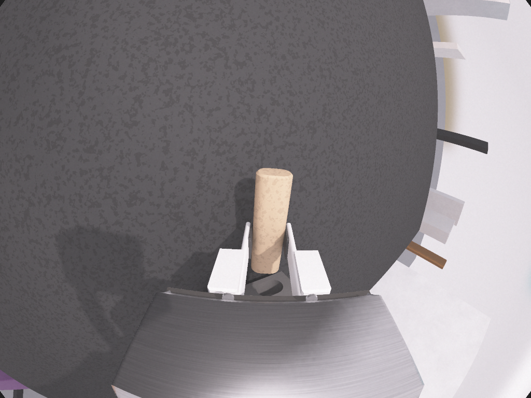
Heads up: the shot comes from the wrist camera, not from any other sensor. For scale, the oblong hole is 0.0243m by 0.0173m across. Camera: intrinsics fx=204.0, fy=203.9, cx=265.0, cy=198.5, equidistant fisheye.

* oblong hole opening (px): (269, 287)
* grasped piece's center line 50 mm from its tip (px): (270, 215)
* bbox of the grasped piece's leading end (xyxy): [252, 261, 277, 273]
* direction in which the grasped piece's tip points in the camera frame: [-0.08, 0.89, 0.45]
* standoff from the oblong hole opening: 22.6 mm
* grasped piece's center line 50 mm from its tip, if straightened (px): (267, 212)
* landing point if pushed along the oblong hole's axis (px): (264, 286)
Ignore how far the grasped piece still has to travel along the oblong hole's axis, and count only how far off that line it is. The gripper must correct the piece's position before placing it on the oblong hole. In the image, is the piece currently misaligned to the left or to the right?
To the left
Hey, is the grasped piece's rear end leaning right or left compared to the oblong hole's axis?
right
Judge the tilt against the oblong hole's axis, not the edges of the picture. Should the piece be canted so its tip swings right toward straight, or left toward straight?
Right
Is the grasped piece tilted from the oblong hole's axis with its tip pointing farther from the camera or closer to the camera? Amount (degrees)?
farther, 4.6°
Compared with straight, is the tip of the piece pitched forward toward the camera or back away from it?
The tip is pitched back away from the camera.
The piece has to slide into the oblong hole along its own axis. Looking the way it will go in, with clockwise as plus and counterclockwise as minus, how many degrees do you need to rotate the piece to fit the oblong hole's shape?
-31.2°
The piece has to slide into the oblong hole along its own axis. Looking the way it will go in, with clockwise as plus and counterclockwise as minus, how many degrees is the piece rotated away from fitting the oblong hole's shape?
+31.2°
